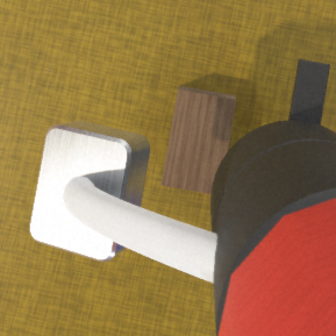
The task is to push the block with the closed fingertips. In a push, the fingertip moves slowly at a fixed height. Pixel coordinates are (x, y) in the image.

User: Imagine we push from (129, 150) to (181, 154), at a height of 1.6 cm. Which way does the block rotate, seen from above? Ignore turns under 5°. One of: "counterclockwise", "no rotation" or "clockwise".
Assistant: counterclockwise

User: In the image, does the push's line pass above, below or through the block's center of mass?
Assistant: Below it

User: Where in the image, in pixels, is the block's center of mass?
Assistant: (198, 138)
